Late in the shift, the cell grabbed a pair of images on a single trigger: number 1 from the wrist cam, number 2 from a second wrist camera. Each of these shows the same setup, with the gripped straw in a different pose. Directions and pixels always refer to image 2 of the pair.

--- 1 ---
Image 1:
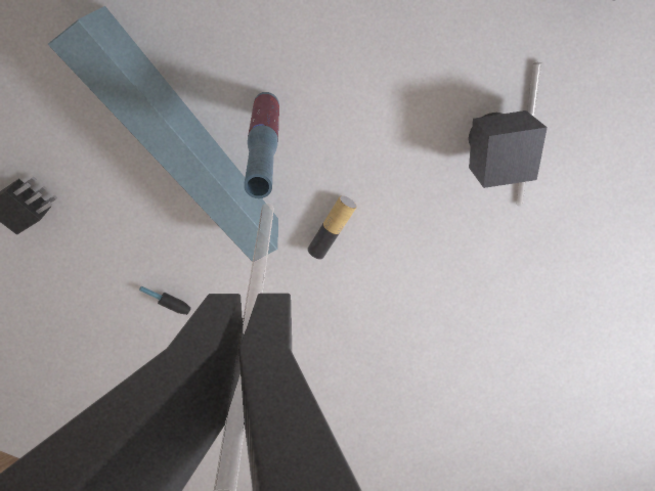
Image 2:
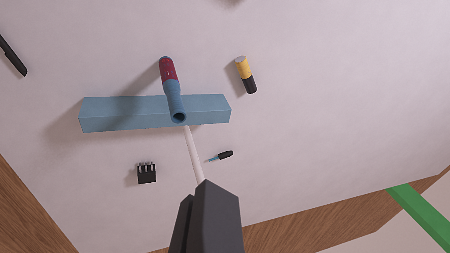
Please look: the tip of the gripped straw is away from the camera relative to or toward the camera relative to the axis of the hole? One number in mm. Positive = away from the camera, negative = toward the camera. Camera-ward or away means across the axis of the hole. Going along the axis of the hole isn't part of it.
-3.4
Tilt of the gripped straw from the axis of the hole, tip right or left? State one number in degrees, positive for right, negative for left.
-1
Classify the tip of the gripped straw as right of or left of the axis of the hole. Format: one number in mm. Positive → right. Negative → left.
3.2
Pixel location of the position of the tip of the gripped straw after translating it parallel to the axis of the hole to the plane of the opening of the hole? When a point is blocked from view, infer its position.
(182, 113)
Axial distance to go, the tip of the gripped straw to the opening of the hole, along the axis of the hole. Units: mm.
17.4 mm

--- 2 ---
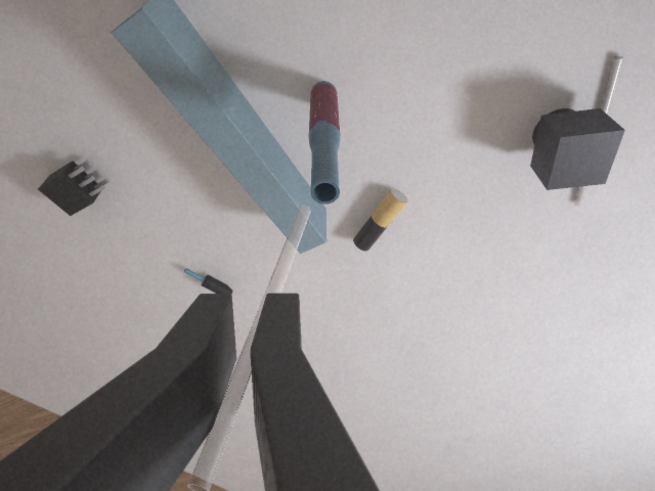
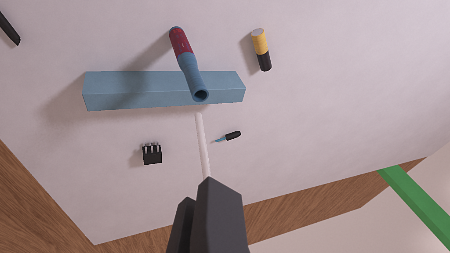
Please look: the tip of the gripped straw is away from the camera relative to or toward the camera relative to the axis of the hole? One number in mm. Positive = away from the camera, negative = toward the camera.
5.1
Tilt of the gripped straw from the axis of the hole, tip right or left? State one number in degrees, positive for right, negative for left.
9
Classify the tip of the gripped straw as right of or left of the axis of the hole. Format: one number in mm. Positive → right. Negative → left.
-6.2
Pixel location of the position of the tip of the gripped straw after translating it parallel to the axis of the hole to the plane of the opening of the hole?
(194, 103)
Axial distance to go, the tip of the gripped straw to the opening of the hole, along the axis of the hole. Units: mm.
11.6 mm

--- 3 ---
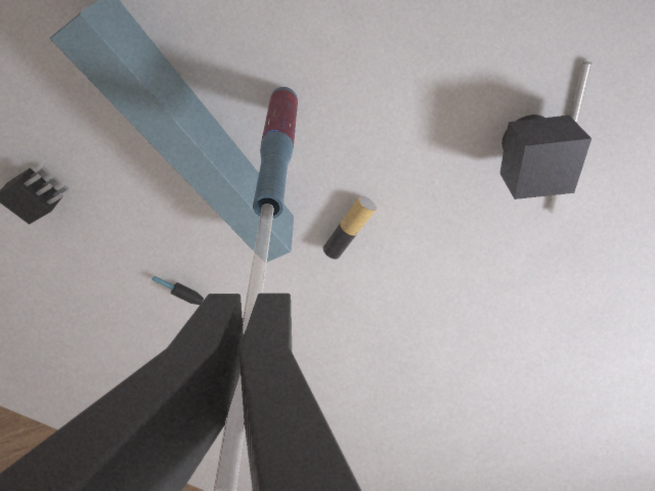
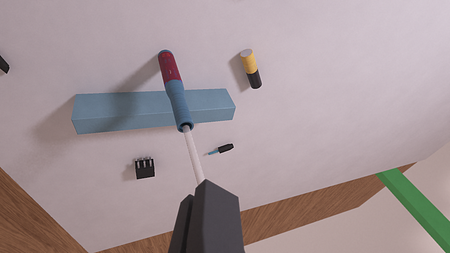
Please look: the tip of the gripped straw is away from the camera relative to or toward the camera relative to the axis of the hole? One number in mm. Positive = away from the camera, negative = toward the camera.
0.0
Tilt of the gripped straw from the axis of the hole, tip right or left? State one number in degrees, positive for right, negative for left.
0
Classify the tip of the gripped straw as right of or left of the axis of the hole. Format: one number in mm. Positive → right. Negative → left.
0.0
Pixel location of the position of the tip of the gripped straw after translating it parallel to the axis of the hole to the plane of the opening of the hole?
(185, 126)
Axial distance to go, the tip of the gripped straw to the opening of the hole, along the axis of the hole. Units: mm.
0.7 mm
